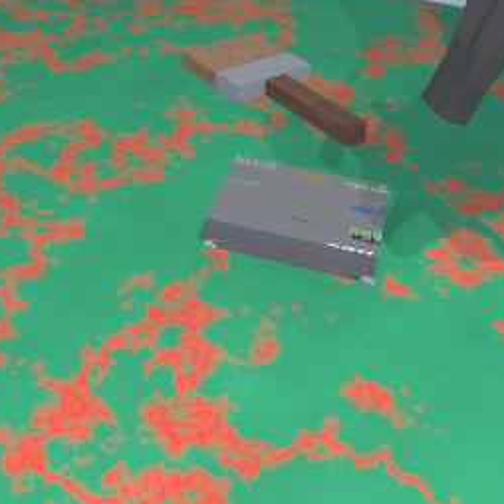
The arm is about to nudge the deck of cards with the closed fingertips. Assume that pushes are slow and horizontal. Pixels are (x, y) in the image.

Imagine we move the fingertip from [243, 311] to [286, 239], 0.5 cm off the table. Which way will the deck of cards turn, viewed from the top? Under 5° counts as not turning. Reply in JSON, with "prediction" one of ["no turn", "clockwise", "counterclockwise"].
{"prediction": "no turn"}
